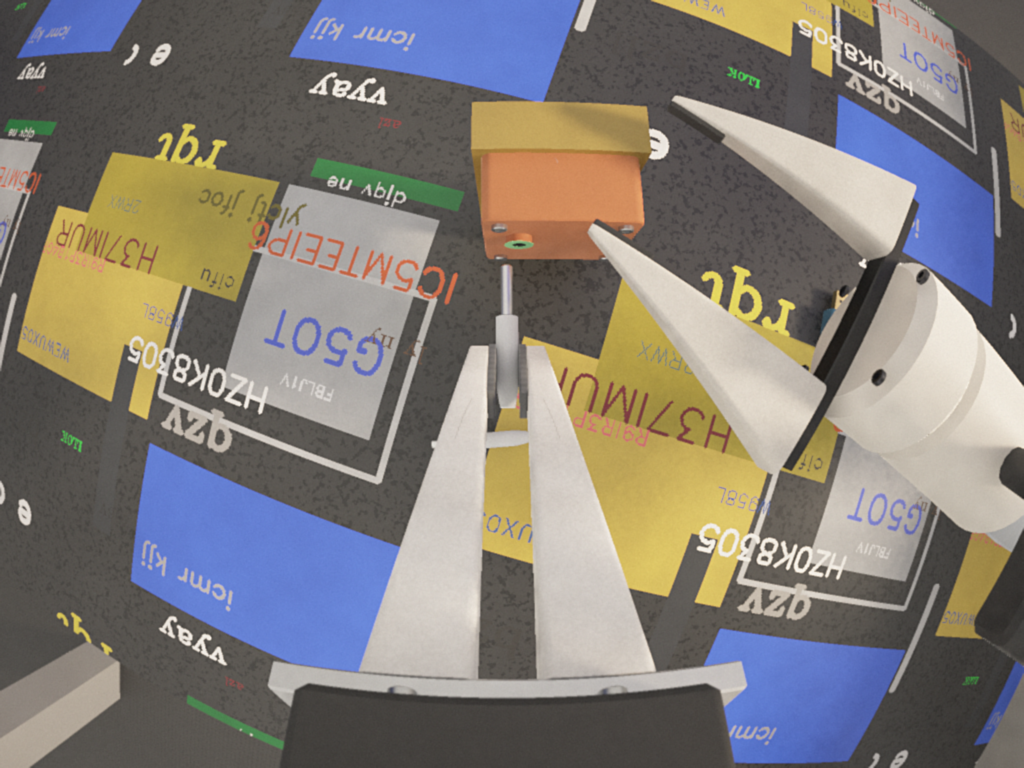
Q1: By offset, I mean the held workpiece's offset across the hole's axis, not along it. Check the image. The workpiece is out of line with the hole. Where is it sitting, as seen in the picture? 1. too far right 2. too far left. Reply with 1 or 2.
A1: 2
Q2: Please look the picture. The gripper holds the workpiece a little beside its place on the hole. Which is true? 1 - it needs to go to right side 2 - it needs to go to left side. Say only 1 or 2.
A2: 1
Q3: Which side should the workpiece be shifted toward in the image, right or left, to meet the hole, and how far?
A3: Right, 4.3 mm
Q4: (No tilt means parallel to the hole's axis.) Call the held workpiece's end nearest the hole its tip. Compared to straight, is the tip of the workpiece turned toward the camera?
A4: No
